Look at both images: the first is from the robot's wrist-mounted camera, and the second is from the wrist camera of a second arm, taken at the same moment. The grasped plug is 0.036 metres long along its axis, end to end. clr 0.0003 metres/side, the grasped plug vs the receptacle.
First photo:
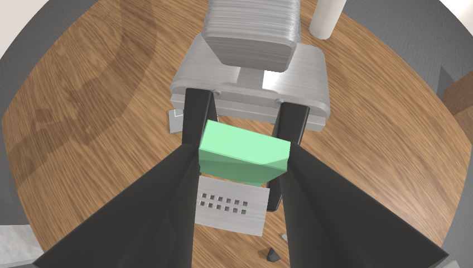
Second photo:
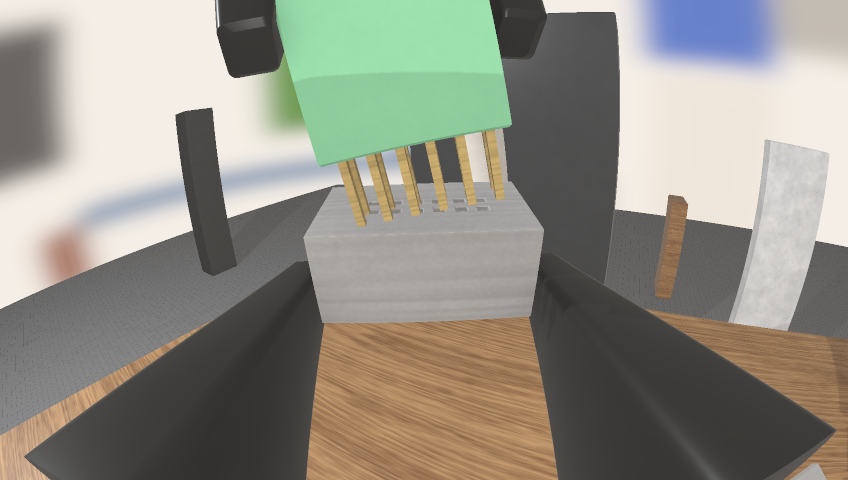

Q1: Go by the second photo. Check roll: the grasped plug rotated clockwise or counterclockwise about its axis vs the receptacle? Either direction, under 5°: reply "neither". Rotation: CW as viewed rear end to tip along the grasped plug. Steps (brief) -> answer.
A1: Across its tip, its midline runs from (360, 219) to (501, 192)
Matched to the receptacle, that would run from (360, 220) to (501, 191)
So it's rolled about 1° clockwise
=> neither
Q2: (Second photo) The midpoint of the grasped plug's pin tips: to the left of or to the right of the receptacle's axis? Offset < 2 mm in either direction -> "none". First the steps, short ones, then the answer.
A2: Tip at (430, 205), receptacle at (428, 205)
Gap along the axis ≈ 4.9 mm
Pushed straight in, it lands at (430, 239)
Its miss has a component of 1.8 px right
Scale that way ≈ 6.78 px/mm
Offset = 1.8 / 6.78 = 0.3 mm
=> none
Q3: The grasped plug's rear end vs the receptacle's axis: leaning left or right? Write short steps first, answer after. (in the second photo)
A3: Tip at (430, 205)
20 mm back along its center line: (392, 48)
If it were straight, that would be at (425, 43)
The difference has a component of 33.0 px left
At about 8.91 px/mm, that's 33.0 / 8.91 = 3.7 mm
Its rear end leans asin(3.7 / 20) = 11° that way, so its tip points right
=> left
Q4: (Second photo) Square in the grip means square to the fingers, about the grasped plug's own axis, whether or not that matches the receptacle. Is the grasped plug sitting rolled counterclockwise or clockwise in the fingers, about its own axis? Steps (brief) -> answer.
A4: Across its tip, its midline runs from (360, 219) to (501, 192)
Square in the fingers, that would run from (359, 226) to (496, 186)
So it's rolled about 13° clockwise
=> clockwise
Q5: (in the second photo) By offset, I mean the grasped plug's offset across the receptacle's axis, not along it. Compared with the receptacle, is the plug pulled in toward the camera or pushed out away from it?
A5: Pulled in
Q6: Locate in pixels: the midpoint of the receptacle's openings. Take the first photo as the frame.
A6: (223, 203)
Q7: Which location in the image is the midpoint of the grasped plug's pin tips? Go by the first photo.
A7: (228, 174)
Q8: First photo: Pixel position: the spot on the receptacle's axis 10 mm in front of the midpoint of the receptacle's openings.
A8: (221, 201)
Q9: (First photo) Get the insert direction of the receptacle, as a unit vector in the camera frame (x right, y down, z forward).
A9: [0.02, 0.42, 0.91]
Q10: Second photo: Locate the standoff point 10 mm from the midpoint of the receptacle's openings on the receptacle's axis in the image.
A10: (426, 144)
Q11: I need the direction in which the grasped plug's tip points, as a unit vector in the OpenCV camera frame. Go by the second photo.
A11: [0.21, 0.86, 0.46]
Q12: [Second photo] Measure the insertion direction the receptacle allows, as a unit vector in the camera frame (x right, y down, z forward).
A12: [0.03, 0.88, 0.47]
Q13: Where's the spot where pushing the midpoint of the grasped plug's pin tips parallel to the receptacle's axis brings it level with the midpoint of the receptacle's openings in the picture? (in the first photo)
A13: (228, 176)
